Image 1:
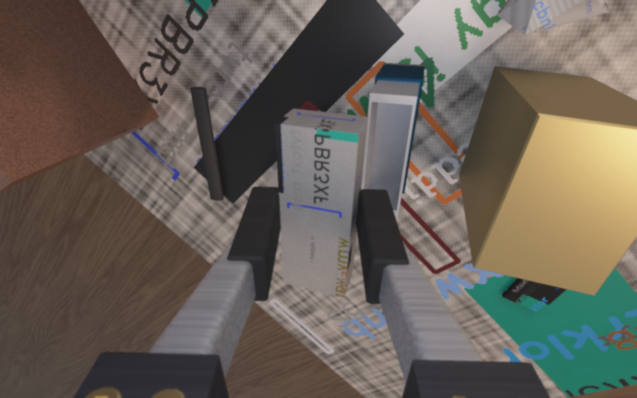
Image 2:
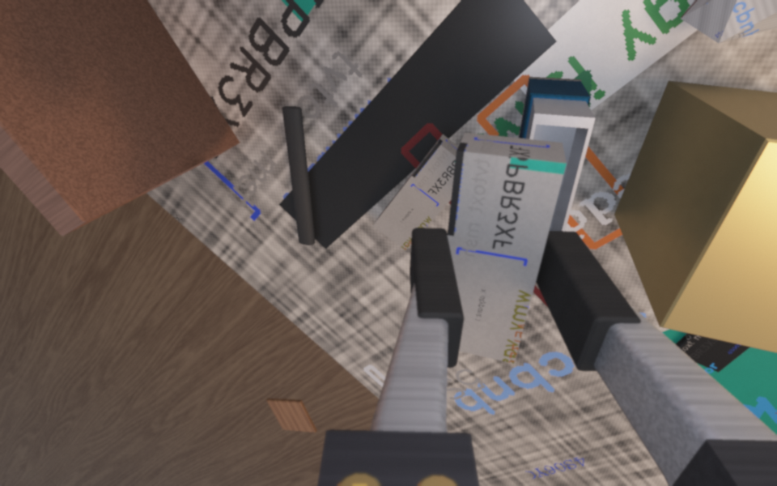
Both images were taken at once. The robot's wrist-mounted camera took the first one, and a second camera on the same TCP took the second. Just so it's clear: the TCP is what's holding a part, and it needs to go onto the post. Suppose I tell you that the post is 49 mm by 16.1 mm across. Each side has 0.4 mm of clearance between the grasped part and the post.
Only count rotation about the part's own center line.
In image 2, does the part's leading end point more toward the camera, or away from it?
Away
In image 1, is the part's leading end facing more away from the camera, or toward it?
Away
